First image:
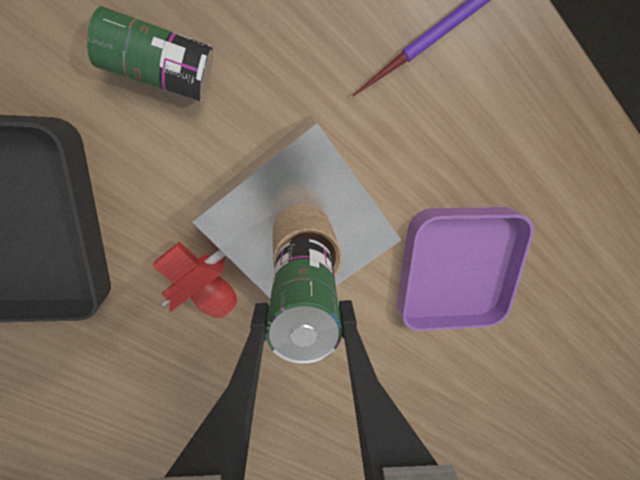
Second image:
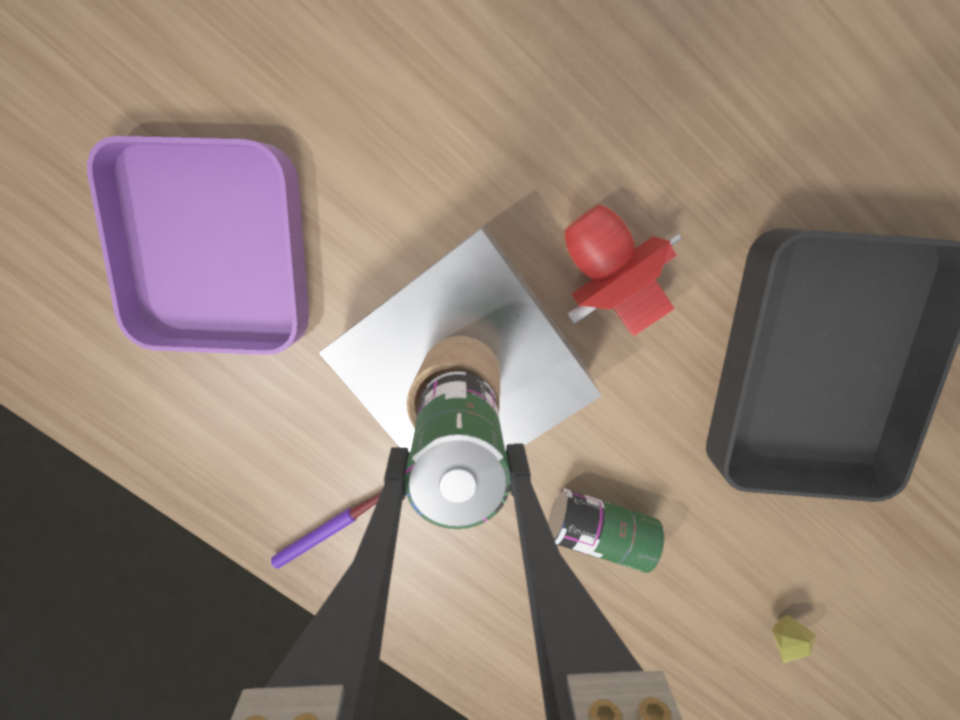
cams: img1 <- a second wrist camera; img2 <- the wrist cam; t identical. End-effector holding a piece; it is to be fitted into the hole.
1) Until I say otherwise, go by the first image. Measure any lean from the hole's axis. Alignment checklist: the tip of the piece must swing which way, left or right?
left

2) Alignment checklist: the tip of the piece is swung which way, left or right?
right

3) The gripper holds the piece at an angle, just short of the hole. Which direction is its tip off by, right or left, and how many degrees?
Right, 5 degrees

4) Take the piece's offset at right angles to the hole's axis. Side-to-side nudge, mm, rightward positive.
3 mm

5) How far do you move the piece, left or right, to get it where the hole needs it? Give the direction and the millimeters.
3 mm right

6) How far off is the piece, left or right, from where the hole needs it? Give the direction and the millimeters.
3 mm left
